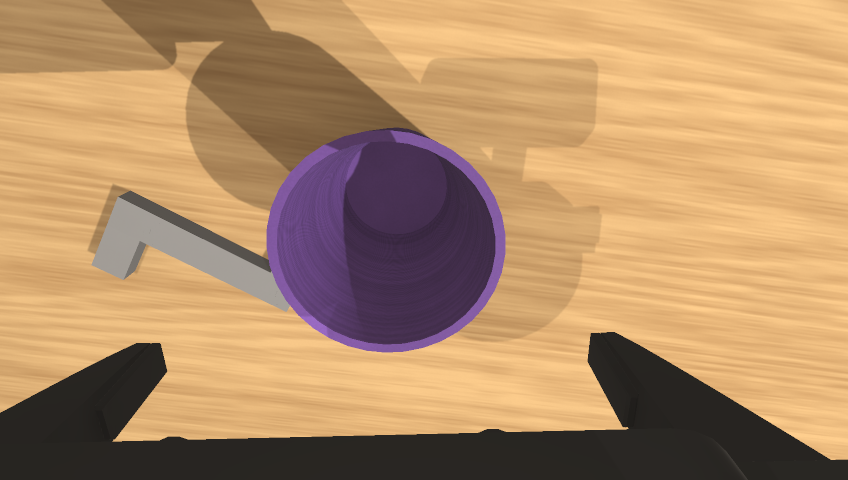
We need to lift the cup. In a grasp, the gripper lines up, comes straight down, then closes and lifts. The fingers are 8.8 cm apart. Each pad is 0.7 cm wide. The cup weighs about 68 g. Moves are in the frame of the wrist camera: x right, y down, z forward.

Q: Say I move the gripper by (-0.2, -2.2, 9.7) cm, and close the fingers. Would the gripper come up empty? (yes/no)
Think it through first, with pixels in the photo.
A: Open fingertips: (284, 246) and (504, 241)
Their height above the table: 6.1 cm
Way in: clear.
The fingers overlap it by 2.8 cm from their tips.
Width at the pads: 7.7 cm
Once gripped, the pads press on it about 10° from head-on.
Weight: about 68 g
Center of mass: (392, 209), 0.9 cm horizontally from the middle of where it's gripped
The pads can hold that.
Answer: no

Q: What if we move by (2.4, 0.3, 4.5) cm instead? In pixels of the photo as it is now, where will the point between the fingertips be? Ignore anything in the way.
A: (471, 329)

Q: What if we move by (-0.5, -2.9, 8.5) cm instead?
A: (383, 225)
